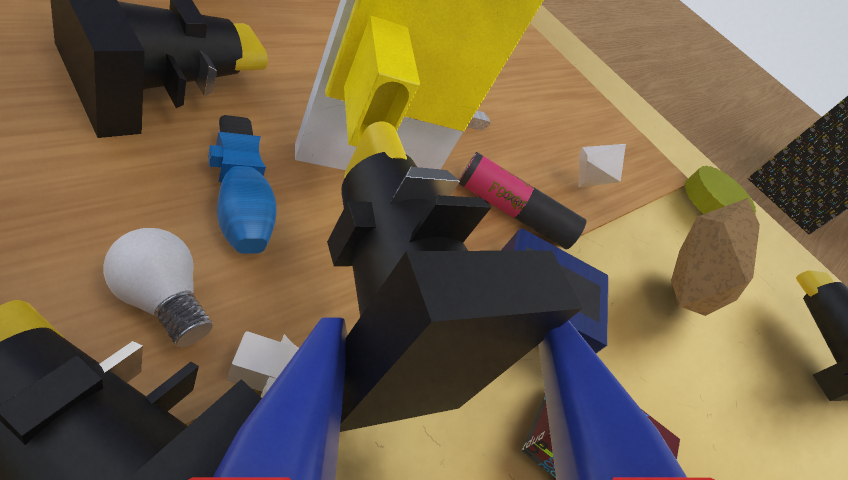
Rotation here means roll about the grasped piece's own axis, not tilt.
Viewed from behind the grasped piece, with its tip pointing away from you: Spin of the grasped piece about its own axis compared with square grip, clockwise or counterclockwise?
Clockwise
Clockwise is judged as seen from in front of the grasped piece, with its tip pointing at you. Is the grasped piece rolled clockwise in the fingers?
No
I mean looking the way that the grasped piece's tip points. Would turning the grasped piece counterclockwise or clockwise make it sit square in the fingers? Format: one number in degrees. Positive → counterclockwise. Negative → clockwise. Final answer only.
27
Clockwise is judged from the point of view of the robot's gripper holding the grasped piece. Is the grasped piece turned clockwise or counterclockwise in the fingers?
Clockwise
